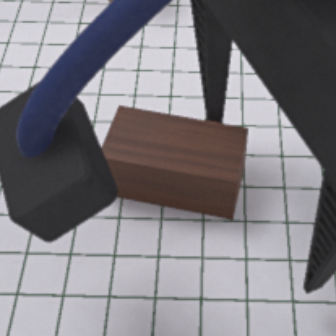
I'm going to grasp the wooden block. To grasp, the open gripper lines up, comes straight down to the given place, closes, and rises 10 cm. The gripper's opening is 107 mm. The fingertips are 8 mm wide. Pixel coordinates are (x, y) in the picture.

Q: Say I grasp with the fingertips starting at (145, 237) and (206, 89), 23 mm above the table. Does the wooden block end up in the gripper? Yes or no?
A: Yes
